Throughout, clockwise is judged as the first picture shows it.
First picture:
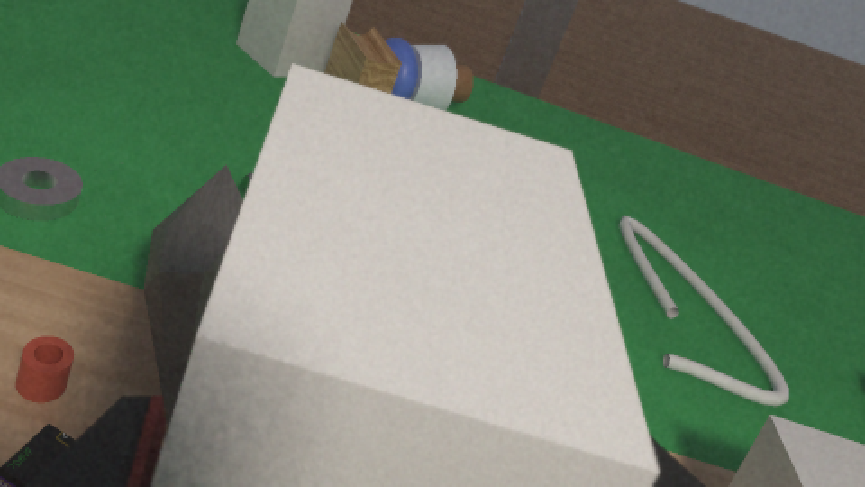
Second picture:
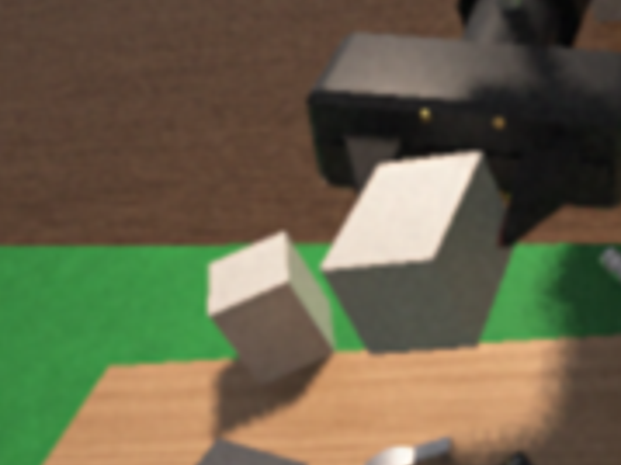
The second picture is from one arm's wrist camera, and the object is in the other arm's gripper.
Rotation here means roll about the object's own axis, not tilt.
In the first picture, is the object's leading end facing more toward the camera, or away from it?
away
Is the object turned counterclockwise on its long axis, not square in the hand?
no
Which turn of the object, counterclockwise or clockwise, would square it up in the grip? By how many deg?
17° counterclockwise
